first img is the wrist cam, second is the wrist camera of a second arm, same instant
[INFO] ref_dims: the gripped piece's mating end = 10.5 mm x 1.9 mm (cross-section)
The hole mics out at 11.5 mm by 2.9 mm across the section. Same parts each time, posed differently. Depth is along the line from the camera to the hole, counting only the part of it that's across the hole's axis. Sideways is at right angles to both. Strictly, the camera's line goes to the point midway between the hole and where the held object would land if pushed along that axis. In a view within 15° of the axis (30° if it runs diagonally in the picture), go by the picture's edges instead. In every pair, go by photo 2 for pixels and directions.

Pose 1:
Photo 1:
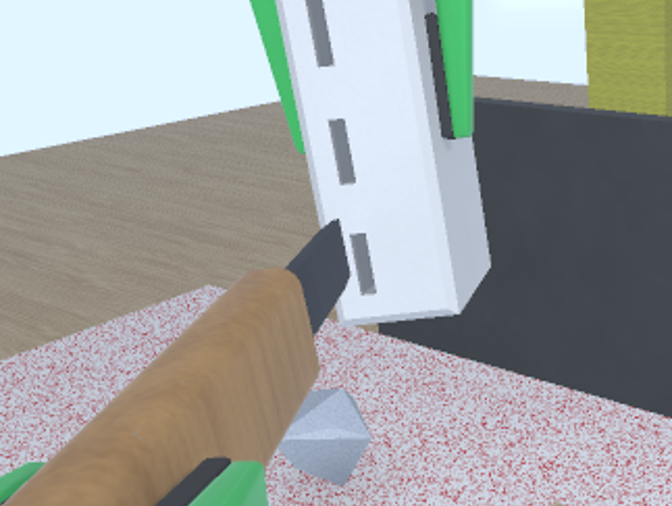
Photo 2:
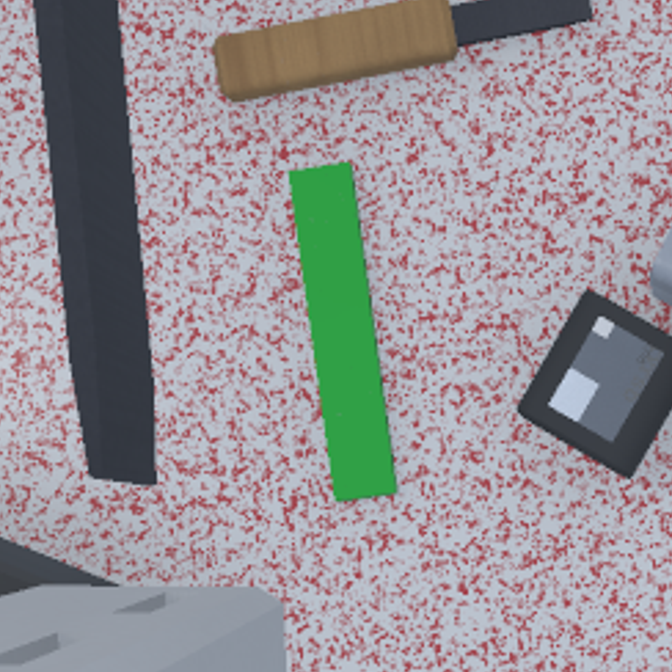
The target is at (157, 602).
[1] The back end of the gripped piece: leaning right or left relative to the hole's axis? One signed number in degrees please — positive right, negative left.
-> -1.5

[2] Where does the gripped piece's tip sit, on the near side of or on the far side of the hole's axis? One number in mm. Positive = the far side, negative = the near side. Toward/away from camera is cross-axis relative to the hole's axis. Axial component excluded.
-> -4.7

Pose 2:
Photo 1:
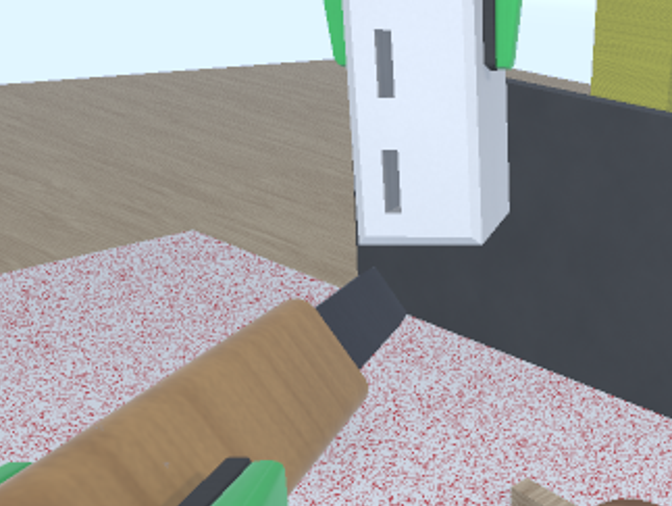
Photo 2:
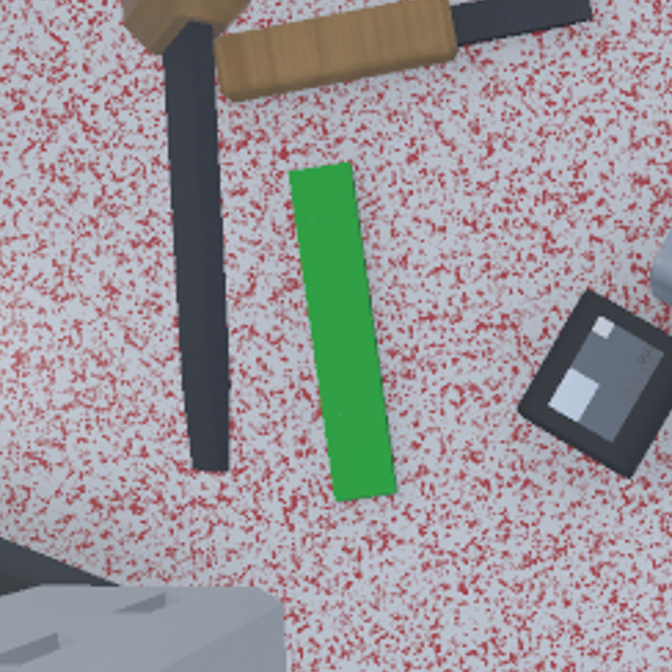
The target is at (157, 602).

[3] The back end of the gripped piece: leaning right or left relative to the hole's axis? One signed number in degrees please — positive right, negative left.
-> +0.2

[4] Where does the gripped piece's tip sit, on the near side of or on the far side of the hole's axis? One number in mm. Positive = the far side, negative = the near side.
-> +17.4

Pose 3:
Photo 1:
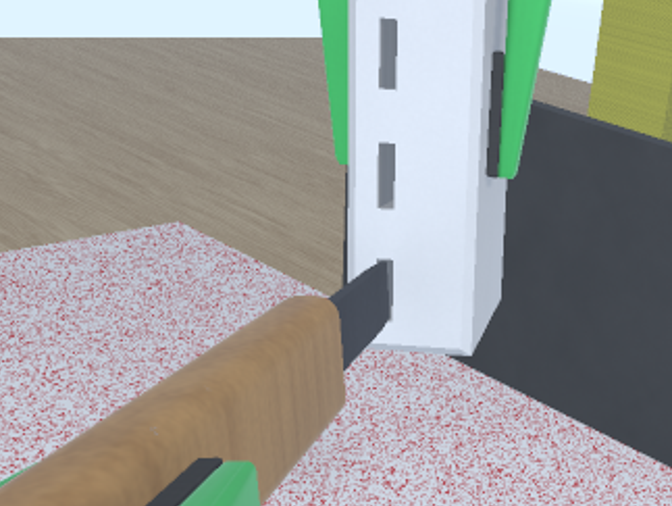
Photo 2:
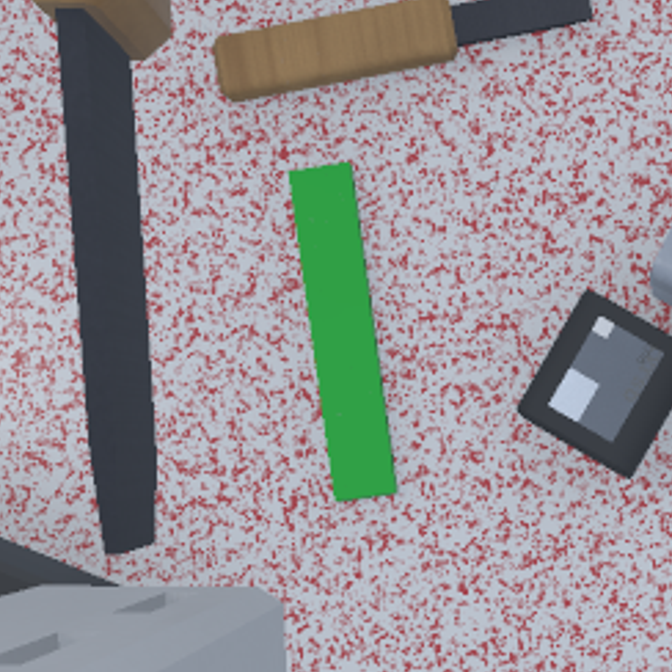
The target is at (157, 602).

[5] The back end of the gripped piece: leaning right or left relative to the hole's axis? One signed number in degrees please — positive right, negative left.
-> 0.0

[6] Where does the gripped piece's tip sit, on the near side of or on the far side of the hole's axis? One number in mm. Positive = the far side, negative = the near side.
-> -0.8

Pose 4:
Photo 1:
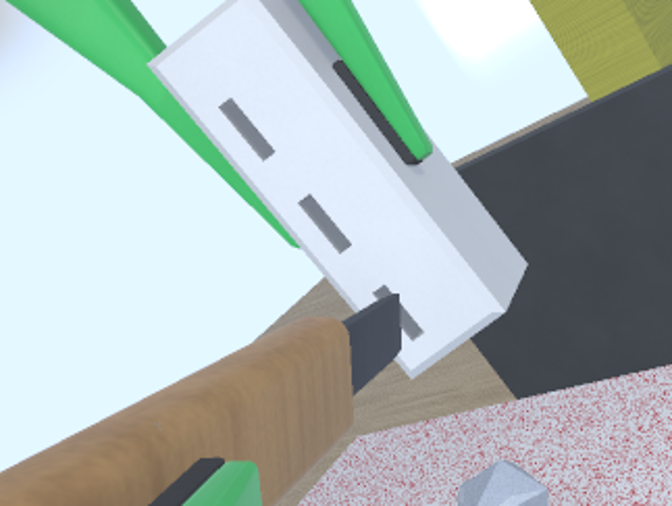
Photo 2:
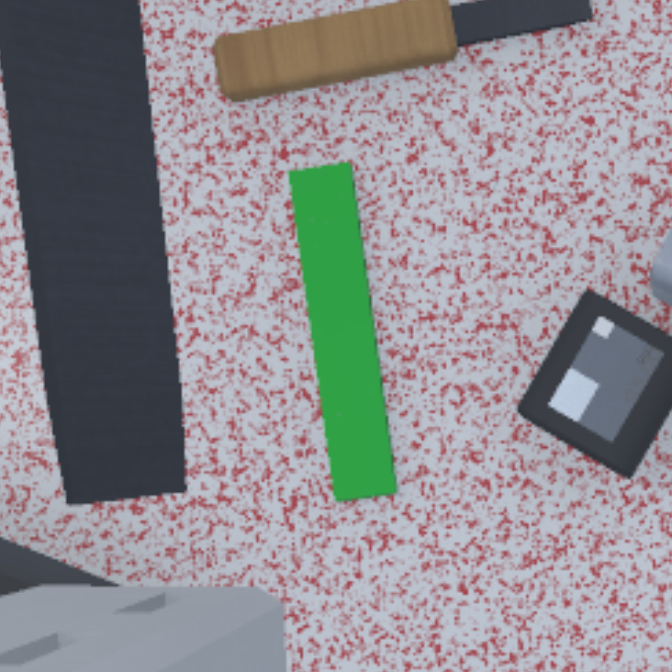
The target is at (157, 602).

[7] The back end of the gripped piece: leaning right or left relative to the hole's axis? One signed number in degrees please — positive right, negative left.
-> -2.7

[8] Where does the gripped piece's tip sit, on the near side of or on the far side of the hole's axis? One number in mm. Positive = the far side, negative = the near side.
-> +1.2

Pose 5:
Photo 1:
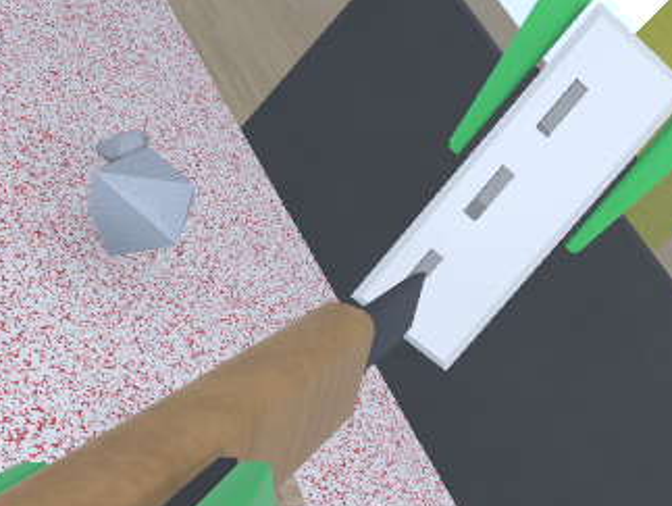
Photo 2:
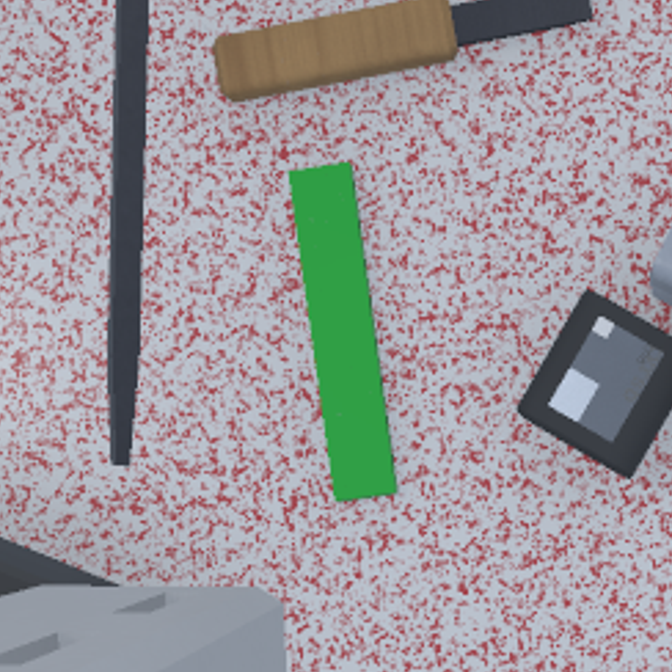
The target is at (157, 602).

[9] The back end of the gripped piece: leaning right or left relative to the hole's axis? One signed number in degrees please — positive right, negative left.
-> +5.1

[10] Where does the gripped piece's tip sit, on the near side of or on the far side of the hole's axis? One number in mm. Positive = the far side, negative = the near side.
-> +1.3

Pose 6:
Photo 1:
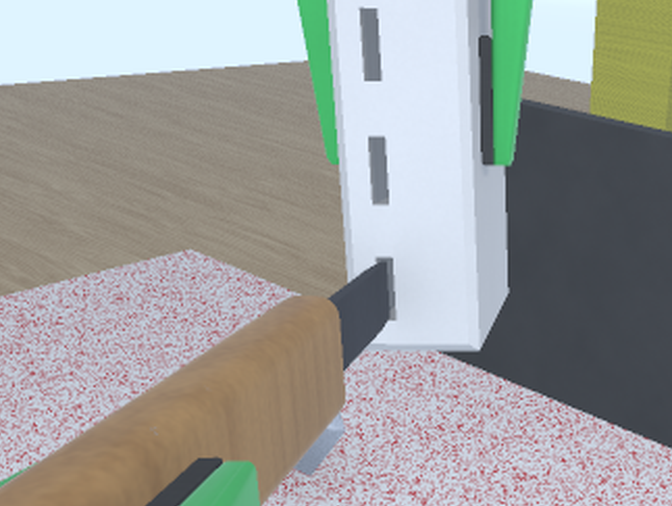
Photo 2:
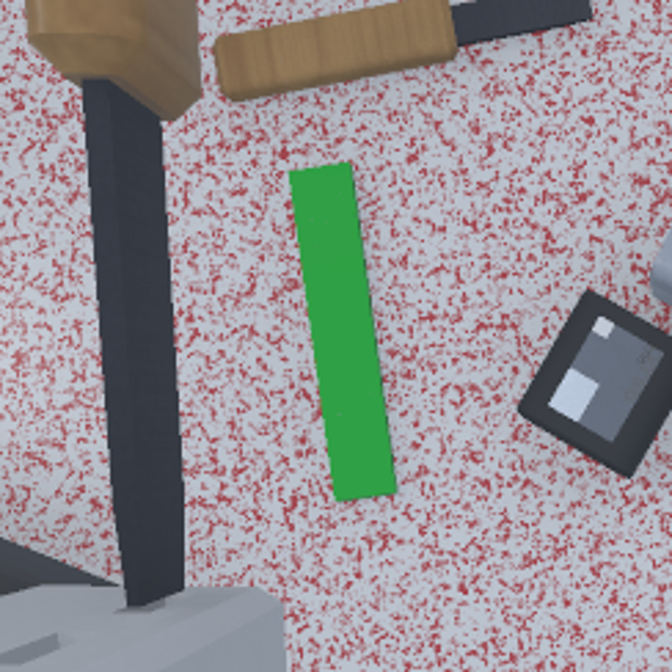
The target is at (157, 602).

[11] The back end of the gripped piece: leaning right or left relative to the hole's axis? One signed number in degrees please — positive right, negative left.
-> 0.0

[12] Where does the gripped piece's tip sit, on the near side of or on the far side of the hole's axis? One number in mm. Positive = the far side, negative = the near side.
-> 0.0
